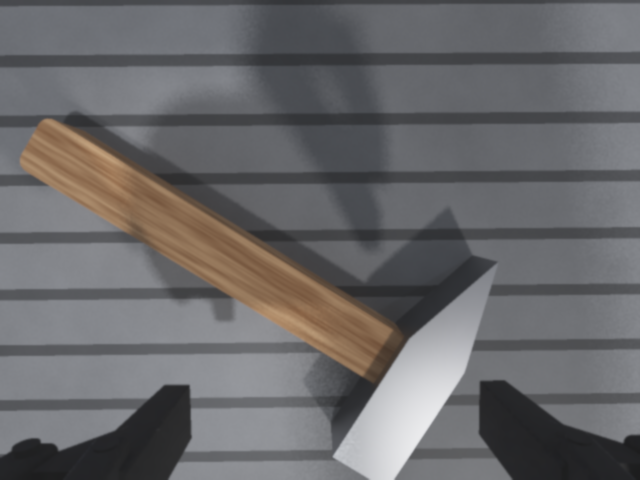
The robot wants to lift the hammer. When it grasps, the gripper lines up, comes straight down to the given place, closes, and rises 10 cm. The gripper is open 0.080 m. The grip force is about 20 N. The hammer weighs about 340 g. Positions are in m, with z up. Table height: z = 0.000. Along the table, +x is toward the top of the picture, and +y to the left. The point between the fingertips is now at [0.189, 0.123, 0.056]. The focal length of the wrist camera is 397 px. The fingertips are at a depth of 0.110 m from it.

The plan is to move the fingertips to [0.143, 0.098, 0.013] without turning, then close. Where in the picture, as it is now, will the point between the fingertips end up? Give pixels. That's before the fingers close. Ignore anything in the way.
[395, 469]

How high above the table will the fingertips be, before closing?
0.013 m

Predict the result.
A finger catches its edge, and pushes it aside.
